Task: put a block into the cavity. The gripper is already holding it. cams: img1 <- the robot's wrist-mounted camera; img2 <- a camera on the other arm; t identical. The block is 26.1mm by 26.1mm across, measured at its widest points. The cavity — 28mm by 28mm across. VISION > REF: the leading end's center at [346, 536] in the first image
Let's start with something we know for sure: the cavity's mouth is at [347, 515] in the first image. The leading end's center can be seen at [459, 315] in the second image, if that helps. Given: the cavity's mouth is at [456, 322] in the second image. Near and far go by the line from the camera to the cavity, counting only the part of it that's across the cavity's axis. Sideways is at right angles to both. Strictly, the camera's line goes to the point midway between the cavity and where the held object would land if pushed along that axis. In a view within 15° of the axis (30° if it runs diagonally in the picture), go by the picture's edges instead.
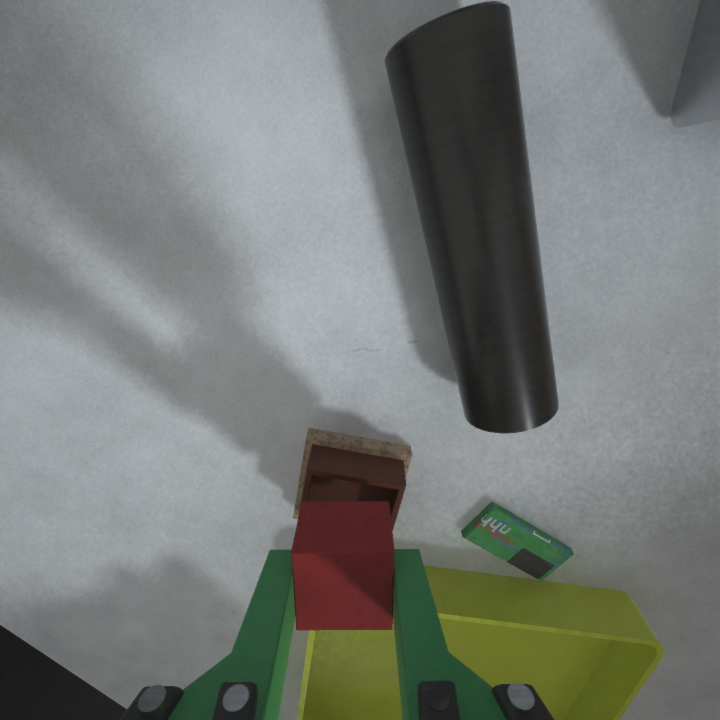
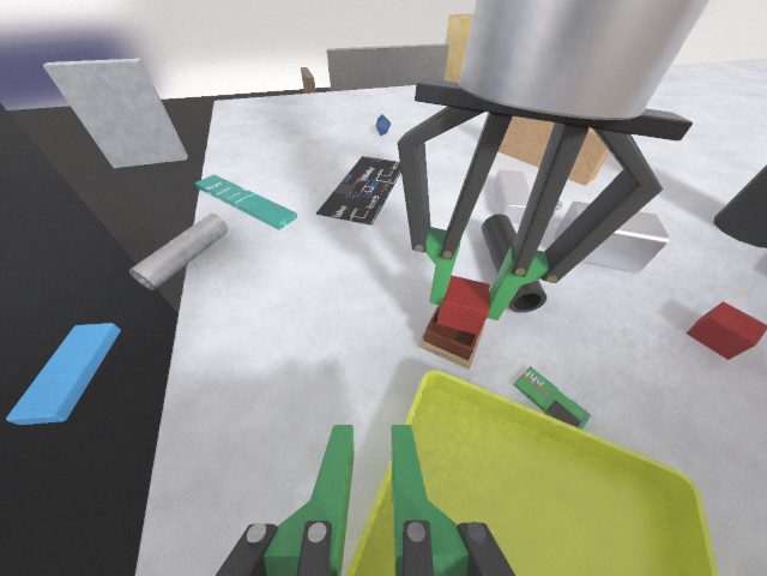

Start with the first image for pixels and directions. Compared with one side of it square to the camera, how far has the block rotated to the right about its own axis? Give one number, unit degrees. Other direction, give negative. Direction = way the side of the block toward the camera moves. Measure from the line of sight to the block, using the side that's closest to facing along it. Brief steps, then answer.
Across its leading end, its midline runs from [303, 536] to [388, 536]
Square to the camera, that would run from [303, 535] to [388, 538]
So it's rolled about 3° to the left
Final answer: -3

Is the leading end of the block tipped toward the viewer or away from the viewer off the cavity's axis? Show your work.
Leading end at [346, 536]
20 mm back along its center line: [343, 590]
If it were straight, that would be at [341, 596]
The difference has a component of 5.5 px toward the viewer
At about 2.64 px/mm, that's 5.5 / 2.64 = 2.1 mm
Its tail end leans asin(2.1 / 20) = 6° that way, so its leading end points away from the viewer
Final answer: Away

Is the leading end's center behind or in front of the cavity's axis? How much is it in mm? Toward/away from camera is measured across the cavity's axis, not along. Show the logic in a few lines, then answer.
The first image: leading end at [346, 536], cavity at [347, 515]
The second image: leading end at [459, 315], cavity at [456, 322]
Let g be the gap along the axis, d the offset away from the first image's camera, and s the offset to the right in the first image
s ≈ 0.0 mm
In the first image it looks 6.1 mm out along the axis: 0.7 g + 0.72 d = 6.1
In the second image it looks 5.1 mm out along the axis: 0.61 g - 0.79 d + 0.05 s = 5.1
Solving: g = 8.6 mm, d = 0.2 mm
Final answer: Behind, 0.2 mm

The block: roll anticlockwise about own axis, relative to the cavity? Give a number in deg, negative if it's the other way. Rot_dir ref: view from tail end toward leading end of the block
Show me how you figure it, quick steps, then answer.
Across its leading end, its midline runs from [303, 536] to [388, 536]
Matched to the cavity, that would run from [304, 530] to [387, 543]
So it's rolled about 11° anticlockwise
Final answer: 11
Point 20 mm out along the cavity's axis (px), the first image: [343, 568]
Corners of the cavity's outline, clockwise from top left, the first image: [311, 474], [398, 489], [380, 553], [300, 539]
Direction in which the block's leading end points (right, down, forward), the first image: [0.00, -0.29, 0.96]
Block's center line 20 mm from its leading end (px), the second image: [467, 293]
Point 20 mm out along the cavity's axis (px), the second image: [463, 303]
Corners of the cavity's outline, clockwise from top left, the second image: [444, 300], [482, 315], [470, 347], [429, 329]
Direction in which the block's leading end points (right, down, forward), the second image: [-0.08, 0.73, 0.68]
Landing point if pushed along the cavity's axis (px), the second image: [456, 322]
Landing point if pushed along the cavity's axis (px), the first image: [347, 516]
